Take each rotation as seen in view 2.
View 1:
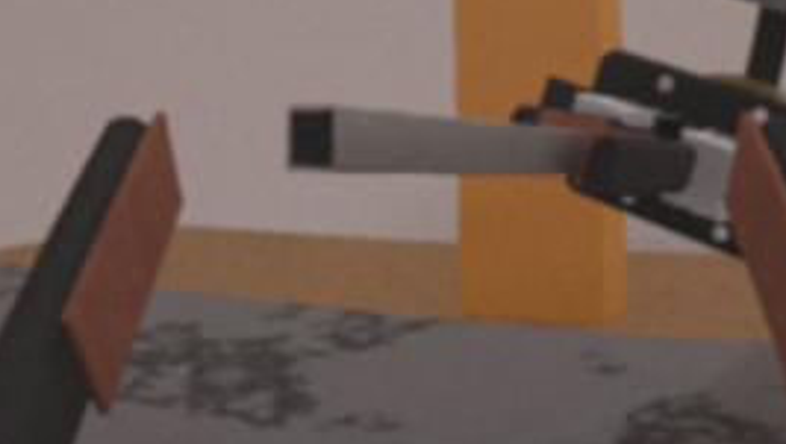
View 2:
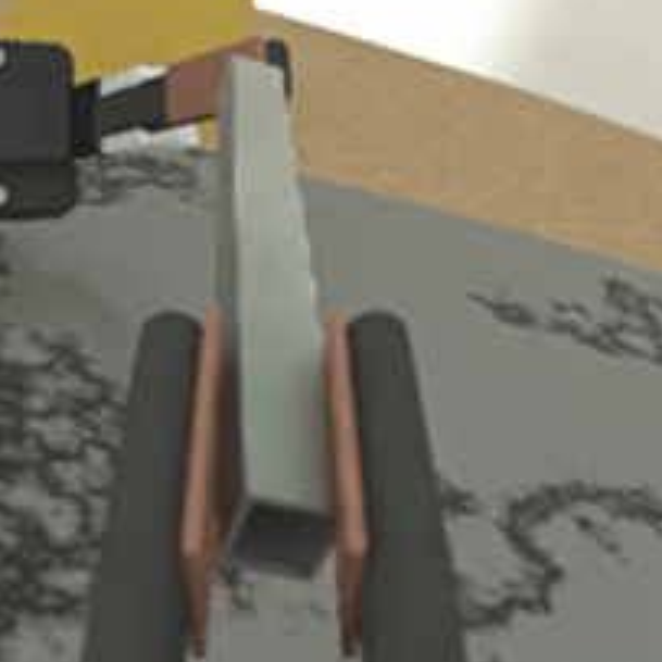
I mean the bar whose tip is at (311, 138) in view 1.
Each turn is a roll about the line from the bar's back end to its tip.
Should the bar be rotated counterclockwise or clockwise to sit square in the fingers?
Counterclockwise
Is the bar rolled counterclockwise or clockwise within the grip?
Clockwise
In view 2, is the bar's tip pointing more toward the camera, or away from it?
Away
